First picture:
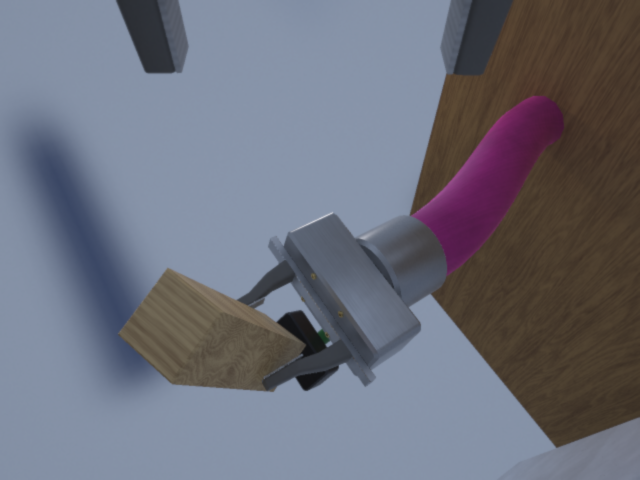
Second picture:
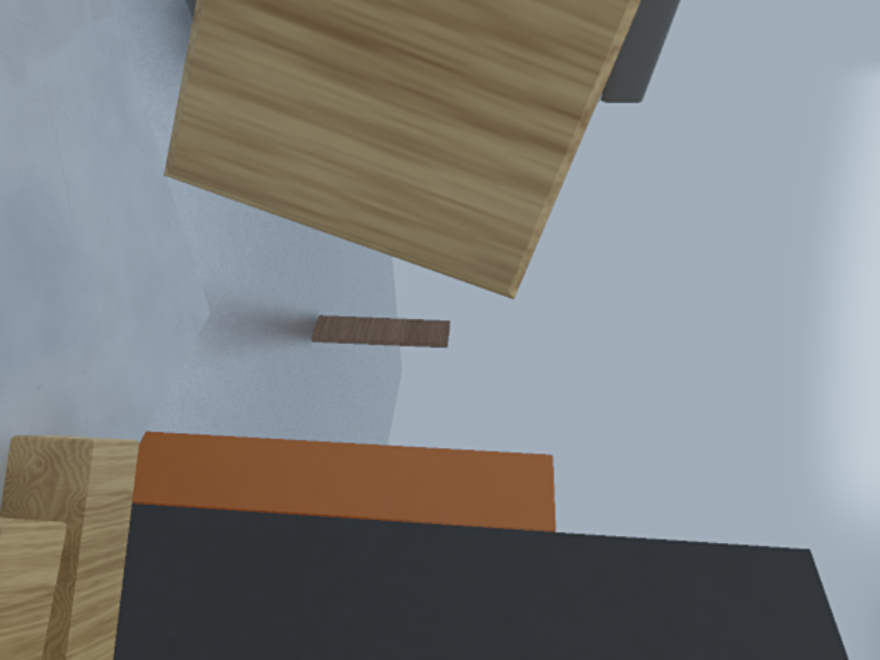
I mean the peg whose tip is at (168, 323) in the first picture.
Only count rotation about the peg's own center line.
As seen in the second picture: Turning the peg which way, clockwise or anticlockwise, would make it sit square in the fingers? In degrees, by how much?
19 degrees anticlockwise
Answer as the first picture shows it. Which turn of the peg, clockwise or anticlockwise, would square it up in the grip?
Clockwise
